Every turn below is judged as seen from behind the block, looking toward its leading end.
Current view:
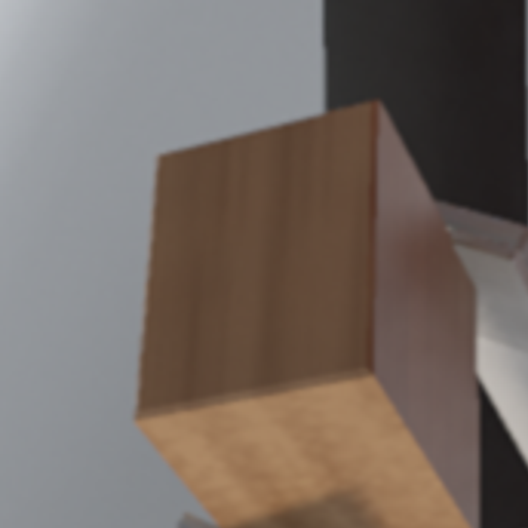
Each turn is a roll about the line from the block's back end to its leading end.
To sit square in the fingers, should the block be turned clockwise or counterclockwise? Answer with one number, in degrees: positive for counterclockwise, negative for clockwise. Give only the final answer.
32.0
